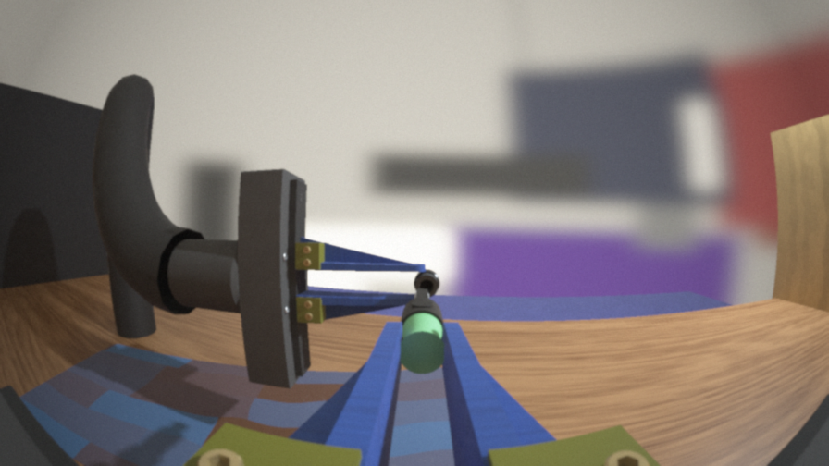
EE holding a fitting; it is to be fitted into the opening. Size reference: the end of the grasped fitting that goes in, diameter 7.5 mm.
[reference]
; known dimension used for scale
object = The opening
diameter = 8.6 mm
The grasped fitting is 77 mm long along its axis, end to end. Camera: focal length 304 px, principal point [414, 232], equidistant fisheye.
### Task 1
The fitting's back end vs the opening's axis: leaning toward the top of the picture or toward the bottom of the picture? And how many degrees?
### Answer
2° down
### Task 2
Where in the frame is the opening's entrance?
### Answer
[426, 286]
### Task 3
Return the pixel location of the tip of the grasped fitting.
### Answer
[421, 295]
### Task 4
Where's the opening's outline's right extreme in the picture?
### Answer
[433, 286]
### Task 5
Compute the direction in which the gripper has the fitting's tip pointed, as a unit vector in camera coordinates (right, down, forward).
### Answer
[0.02, -0.02, 1.00]
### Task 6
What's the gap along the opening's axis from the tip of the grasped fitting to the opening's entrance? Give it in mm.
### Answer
Hard to tell from nearly end-on: roughly 9 to 29 mm. A side view would settle it.
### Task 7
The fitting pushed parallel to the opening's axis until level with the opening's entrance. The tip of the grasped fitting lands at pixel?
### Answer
[422, 287]
